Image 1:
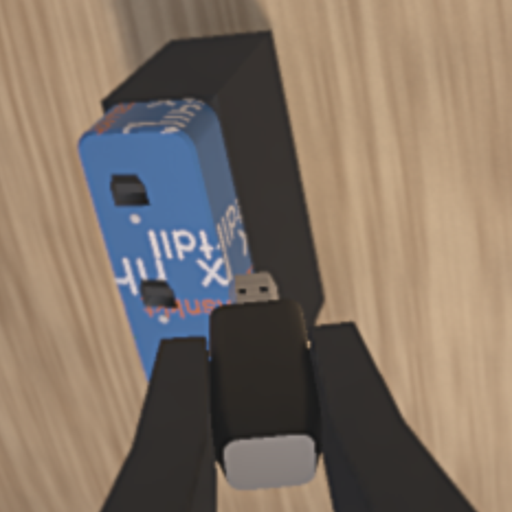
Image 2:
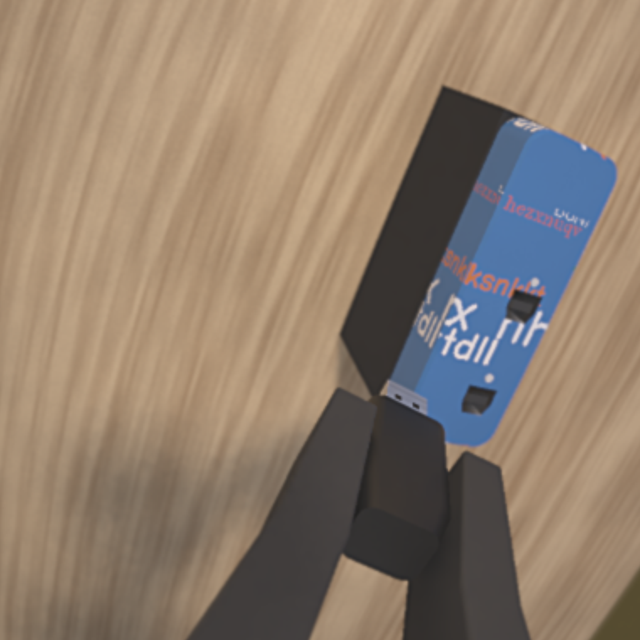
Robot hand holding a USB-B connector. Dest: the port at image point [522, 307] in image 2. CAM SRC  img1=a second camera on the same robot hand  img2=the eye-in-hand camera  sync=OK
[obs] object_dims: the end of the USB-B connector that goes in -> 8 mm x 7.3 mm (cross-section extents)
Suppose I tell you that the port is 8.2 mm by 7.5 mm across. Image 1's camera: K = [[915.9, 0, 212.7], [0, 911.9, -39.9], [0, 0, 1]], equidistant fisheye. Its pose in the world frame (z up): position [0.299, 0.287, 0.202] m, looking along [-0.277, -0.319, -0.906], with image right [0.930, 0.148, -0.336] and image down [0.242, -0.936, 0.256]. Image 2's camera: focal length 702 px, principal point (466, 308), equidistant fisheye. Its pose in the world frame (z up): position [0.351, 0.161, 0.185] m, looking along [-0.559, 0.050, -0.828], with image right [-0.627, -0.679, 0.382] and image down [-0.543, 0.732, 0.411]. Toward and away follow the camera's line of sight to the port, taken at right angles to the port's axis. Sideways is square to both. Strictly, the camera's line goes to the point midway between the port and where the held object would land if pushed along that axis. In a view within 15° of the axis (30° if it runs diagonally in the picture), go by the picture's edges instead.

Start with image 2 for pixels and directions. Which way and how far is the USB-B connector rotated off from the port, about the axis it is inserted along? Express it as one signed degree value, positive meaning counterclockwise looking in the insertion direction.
-7°
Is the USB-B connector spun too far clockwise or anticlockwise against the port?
clockwise
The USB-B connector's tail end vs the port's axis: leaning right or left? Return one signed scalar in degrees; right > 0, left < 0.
-11
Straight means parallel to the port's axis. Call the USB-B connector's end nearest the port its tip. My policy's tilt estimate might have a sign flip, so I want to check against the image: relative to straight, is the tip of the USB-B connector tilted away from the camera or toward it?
The tip is tilted away from the camera.
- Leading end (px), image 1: (252, 290)
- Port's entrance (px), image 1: (157, 293)
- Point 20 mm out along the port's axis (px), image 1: (117, 348)
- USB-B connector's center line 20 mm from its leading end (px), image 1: (259, 359)
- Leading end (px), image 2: (398, 404)
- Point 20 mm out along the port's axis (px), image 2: (565, 347)
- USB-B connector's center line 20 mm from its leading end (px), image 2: (394, 457)
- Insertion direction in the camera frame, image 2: [-0.38, -0.41, 0.83]
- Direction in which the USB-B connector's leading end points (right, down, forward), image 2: [-0.06, -0.30, 0.95]
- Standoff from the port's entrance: 24.2 mm
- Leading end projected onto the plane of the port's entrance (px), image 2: (364, 345)
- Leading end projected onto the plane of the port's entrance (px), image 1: (290, 220)
